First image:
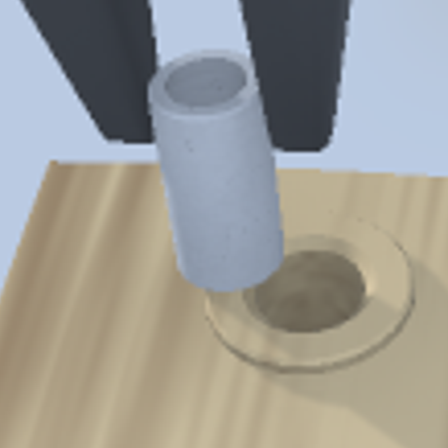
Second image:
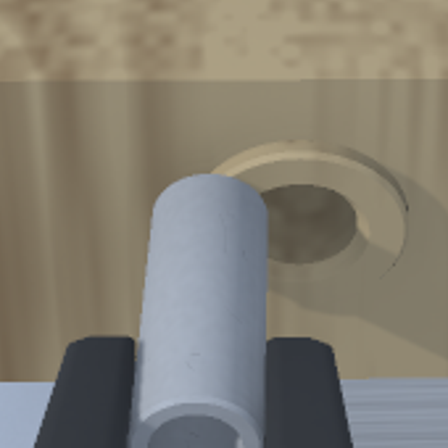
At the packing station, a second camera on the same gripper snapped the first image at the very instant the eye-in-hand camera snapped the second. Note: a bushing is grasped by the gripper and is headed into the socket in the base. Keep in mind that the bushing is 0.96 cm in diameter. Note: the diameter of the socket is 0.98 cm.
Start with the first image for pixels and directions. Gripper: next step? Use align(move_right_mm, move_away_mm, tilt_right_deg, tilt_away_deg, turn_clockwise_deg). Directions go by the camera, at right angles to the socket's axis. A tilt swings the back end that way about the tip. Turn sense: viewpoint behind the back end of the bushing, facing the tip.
align(6.4, -4.5, -1, -3, 0)
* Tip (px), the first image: (230, 254)
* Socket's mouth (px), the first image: (308, 282)
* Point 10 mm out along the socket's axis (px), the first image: (299, 202)
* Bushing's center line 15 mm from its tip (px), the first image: (212, 124)
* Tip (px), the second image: (210, 218)
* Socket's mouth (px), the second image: (299, 234)
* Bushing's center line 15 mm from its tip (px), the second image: (199, 388)
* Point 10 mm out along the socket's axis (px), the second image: (300, 348)
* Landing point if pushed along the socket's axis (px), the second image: (210, 213)
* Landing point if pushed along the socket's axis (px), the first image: (231, 257)
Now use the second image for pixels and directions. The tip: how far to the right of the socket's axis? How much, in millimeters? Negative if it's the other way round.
-7.5
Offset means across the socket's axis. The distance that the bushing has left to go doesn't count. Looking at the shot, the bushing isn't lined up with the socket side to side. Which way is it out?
Left
